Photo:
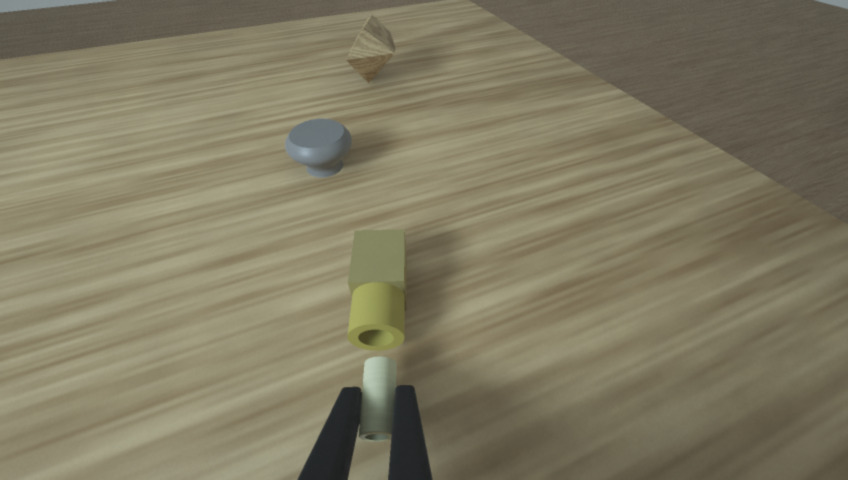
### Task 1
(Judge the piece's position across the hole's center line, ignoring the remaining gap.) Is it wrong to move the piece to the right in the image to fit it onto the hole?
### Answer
Yes

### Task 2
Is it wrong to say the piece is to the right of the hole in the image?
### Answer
No

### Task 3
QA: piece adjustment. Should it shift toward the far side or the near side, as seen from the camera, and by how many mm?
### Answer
Far side, 1 mm
